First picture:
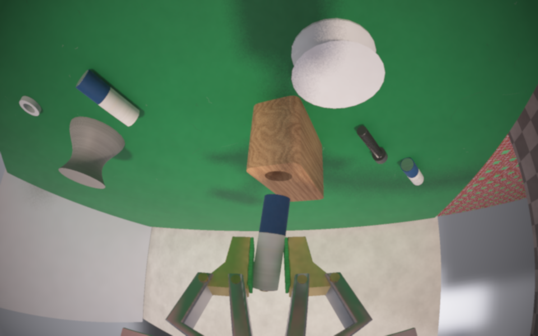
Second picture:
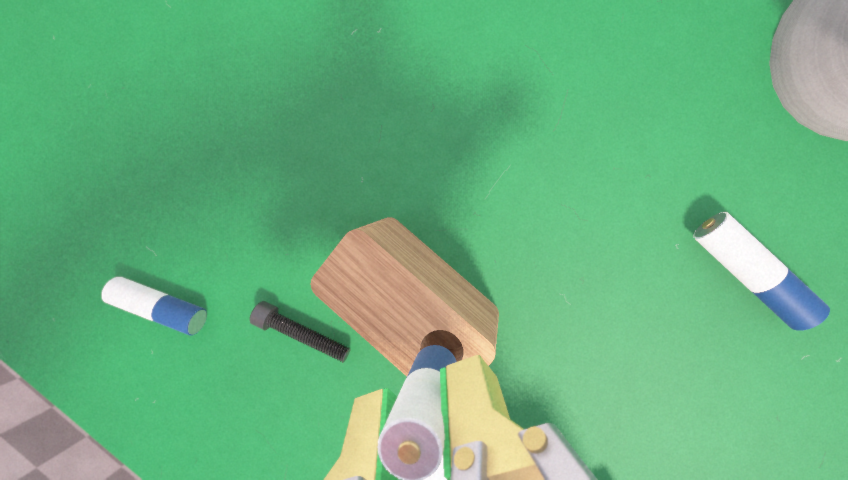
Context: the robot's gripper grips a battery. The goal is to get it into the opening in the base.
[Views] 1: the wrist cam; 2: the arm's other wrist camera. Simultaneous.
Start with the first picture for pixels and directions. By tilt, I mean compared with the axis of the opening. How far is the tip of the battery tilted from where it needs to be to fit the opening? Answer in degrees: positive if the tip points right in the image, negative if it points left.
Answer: +5°

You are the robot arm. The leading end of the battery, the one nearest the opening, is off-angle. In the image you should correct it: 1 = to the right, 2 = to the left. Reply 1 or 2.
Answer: 2

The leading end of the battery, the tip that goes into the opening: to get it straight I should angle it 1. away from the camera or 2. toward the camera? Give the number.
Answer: 1

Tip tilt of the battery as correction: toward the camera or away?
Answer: As correction, the tip should be tilted 2° away from the camera.

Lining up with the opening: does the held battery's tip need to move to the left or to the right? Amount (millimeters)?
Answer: 0.0 mm

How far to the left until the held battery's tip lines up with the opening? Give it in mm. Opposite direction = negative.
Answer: 0.0

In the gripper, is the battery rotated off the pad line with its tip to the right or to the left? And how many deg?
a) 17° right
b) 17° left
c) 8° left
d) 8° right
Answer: d
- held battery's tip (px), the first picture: [277, 197]
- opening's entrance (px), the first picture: [278, 176]
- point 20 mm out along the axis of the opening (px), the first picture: [276, 210]
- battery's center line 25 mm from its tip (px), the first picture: [271, 242]
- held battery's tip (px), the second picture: [435, 365]
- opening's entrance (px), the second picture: [441, 350]
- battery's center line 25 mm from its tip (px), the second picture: [425, 399]
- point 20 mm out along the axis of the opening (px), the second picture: [431, 376]
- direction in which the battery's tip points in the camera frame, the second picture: [0.14, -0.08, 0.99]
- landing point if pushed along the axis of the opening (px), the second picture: [441, 351]
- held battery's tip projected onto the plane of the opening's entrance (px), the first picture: [278, 176]
